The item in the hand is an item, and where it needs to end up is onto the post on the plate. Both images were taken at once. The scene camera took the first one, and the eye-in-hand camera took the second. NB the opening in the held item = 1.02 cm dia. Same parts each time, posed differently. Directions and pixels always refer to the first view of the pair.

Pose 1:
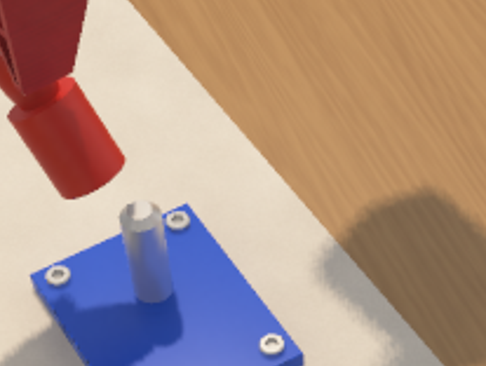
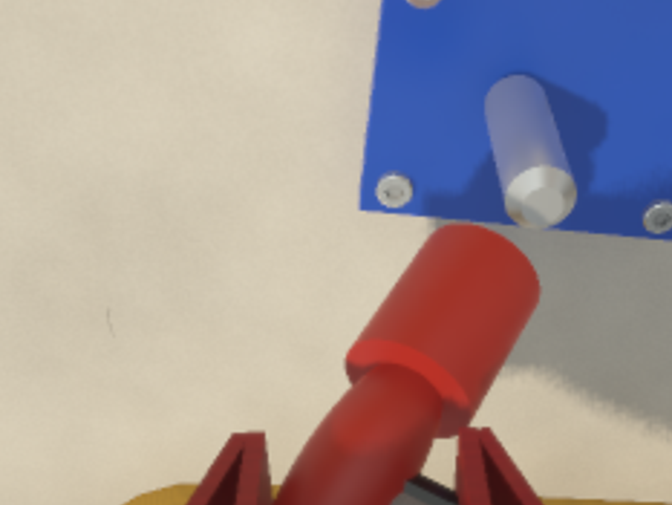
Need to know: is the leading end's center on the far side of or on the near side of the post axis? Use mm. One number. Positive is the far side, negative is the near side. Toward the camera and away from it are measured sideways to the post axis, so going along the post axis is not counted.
5.5
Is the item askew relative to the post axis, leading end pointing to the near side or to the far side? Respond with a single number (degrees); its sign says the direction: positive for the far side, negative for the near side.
-23.7

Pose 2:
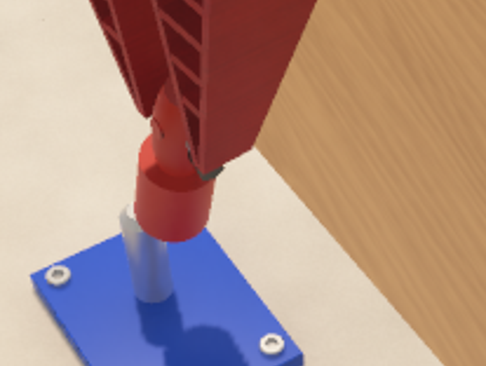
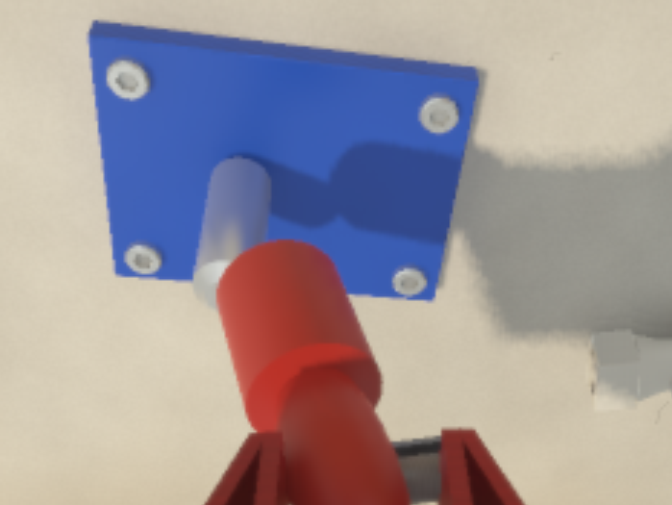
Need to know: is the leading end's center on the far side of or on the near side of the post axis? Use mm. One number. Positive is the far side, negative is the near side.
-5.2
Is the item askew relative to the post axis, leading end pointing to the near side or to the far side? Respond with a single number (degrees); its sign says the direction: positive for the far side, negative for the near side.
12.1

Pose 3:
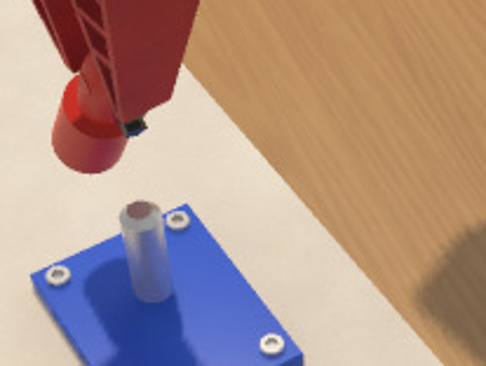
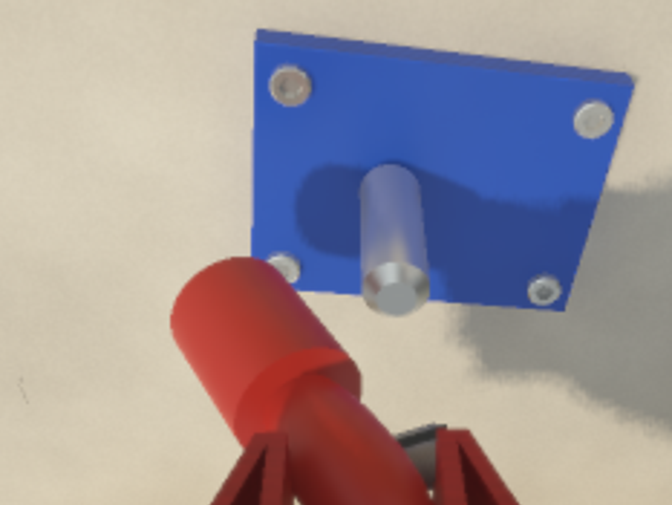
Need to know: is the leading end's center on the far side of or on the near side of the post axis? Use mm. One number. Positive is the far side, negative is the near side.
21.0
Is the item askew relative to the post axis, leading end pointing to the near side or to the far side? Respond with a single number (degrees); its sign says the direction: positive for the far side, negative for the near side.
24.6

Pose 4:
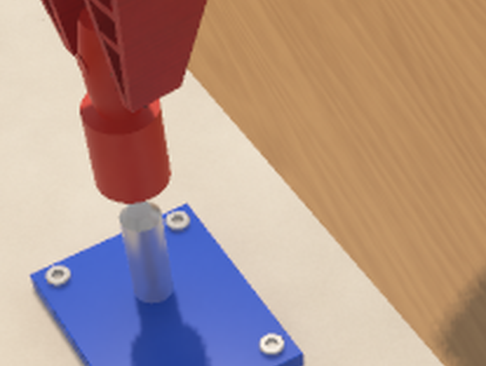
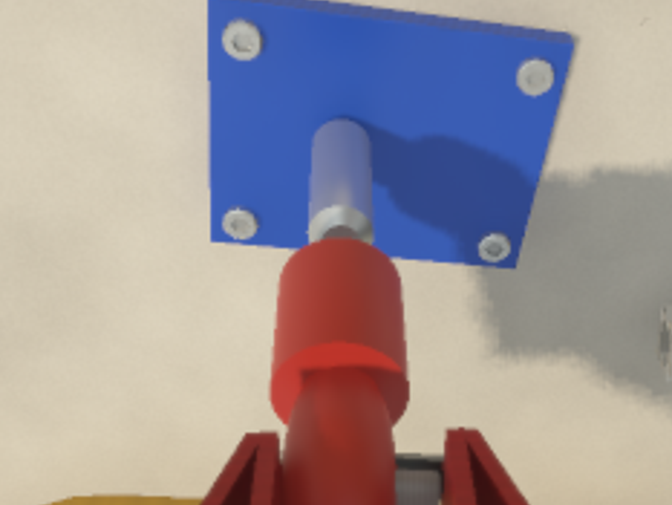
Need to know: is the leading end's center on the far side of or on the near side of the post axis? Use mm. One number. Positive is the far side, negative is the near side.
0.0
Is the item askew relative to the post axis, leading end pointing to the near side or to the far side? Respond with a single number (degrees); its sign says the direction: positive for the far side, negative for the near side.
0.0
